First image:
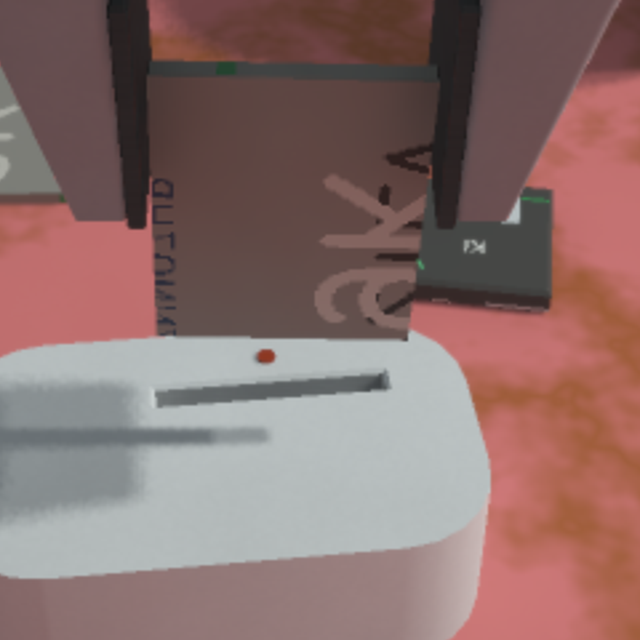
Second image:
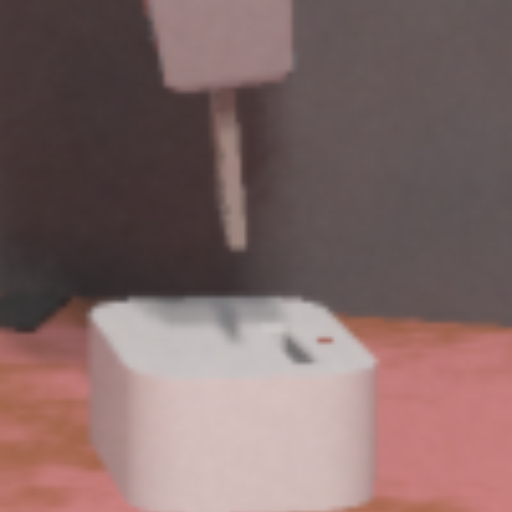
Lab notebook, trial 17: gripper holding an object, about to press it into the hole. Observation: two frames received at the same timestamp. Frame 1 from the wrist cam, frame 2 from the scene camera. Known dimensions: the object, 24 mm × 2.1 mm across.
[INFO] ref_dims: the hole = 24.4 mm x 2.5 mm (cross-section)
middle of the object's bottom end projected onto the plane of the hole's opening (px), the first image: (281, 440)
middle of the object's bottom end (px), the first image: (282, 331)
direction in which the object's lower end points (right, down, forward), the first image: [-0.03, 0.71, 0.70]

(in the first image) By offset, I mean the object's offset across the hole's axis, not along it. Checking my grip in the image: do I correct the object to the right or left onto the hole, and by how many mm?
Left, 1.1 mm

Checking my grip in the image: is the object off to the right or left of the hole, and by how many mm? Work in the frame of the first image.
Right, 1.1 mm

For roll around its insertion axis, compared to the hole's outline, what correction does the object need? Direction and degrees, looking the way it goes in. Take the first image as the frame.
Counterclockwise 6°

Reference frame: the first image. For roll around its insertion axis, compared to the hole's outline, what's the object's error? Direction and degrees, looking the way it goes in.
Clockwise 6°
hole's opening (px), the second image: (290, 343)
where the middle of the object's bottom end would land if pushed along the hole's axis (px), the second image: (231, 345)
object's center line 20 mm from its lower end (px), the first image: (288, 177)

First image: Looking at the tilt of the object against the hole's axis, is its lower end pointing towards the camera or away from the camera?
away

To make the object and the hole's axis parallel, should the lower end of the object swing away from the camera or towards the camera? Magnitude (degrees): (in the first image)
5° towards
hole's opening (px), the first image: (270, 387)
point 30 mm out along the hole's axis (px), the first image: (270, 158)
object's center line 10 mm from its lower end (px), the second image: (226, 154)
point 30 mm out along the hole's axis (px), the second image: (292, 114)

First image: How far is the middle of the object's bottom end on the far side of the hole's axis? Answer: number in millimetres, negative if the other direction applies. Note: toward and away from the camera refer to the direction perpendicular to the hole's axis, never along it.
-7.6

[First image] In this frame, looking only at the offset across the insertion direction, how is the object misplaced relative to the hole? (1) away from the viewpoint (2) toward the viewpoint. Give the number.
2
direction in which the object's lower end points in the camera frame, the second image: [0.06, 0.98, 0.19]
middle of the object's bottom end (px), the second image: (232, 231)
